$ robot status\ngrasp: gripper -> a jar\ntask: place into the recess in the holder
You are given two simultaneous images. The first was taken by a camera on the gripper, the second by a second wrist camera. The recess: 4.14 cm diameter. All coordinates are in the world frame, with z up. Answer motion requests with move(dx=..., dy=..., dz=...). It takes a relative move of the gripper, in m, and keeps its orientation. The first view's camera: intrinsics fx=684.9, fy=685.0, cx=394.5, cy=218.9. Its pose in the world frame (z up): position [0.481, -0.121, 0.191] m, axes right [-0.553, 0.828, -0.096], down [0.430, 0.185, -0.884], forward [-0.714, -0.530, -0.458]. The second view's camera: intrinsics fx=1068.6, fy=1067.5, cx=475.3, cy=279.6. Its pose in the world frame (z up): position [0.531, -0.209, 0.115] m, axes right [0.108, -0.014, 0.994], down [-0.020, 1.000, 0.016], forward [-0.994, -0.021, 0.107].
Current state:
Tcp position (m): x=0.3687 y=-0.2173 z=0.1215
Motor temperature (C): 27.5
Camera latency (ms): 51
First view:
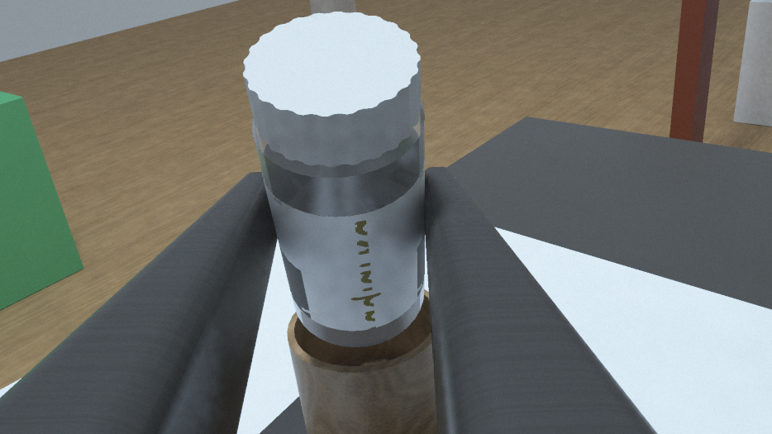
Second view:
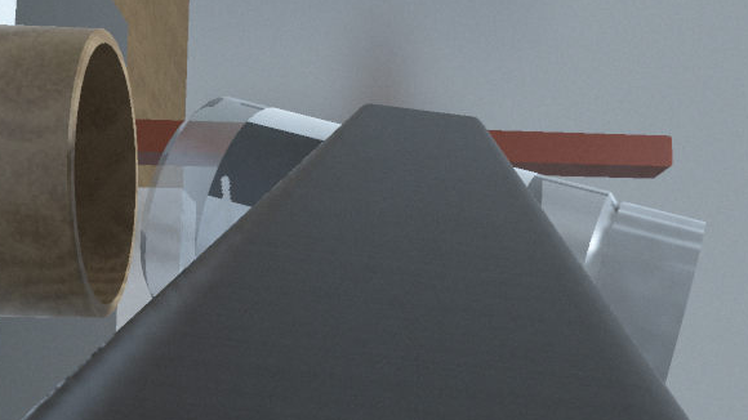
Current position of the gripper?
x=0.3687 y=-0.2173 z=0.1215
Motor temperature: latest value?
27.5 C
